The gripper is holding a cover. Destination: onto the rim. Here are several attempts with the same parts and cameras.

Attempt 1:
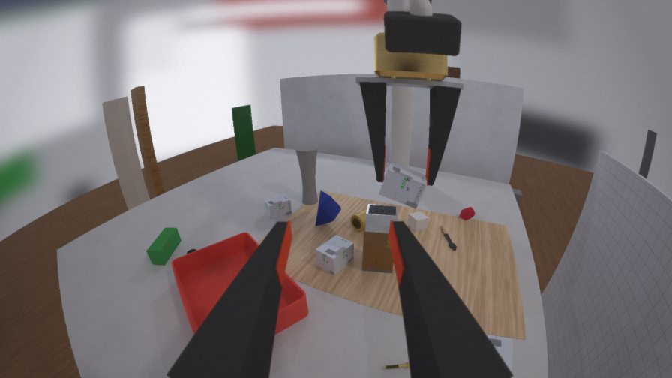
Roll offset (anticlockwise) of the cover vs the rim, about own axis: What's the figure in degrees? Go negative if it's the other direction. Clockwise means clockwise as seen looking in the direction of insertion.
-7
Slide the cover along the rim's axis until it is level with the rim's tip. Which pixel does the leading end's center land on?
(396, 215)

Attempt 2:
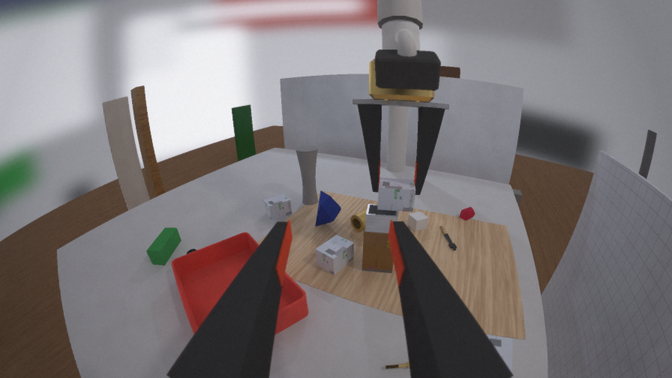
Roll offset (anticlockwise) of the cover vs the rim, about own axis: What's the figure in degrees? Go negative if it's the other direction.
0
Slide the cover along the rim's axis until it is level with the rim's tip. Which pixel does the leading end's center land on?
(395, 205)

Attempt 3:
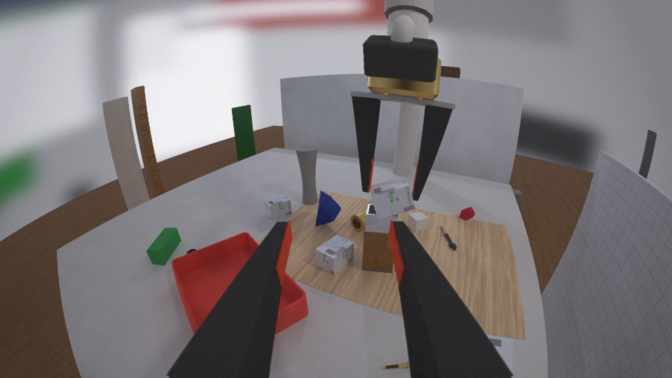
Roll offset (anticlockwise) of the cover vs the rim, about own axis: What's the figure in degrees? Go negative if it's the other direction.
+9
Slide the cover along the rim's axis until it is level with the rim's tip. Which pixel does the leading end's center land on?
(394, 213)

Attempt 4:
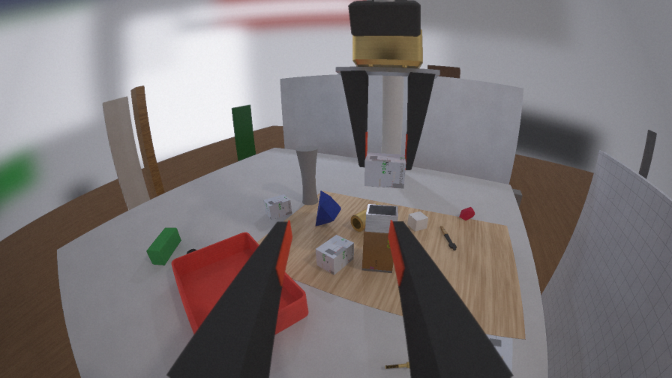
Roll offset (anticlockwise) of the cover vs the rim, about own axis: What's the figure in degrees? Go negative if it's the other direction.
0
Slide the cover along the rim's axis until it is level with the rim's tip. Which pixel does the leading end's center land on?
(382, 210)

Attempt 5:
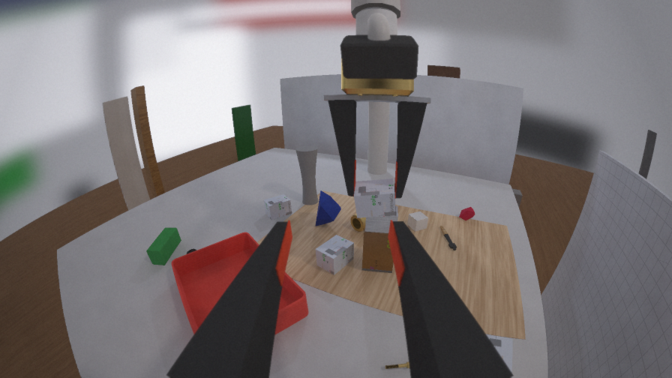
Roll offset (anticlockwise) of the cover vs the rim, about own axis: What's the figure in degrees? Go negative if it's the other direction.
+4
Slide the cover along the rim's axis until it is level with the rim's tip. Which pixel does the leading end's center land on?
(376, 213)

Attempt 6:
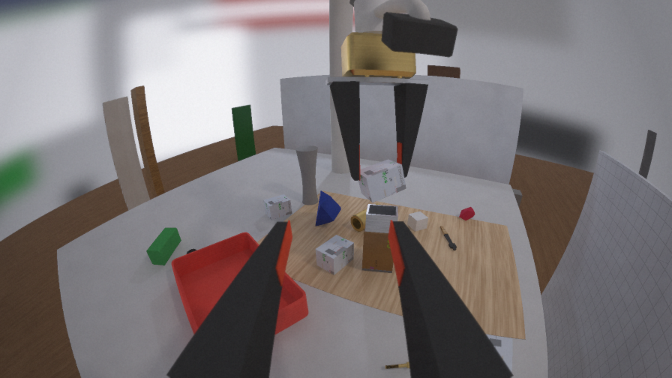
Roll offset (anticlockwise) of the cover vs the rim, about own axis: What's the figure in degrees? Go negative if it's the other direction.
+29
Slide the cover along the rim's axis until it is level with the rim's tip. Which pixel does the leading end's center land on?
(382, 211)

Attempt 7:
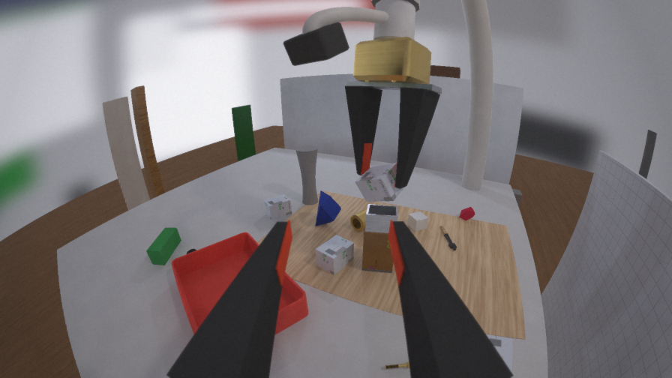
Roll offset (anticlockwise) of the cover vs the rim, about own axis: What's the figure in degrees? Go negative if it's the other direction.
-35
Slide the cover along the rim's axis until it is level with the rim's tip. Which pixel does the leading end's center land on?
(385, 209)

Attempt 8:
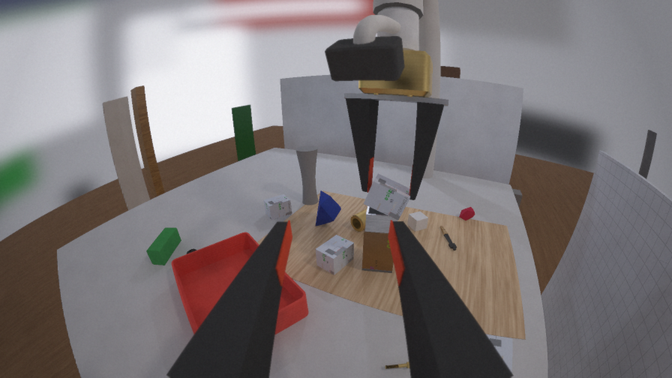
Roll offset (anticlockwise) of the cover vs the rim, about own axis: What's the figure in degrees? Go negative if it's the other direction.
-7
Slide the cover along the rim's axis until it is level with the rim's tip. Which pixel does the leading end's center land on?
(382, 213)
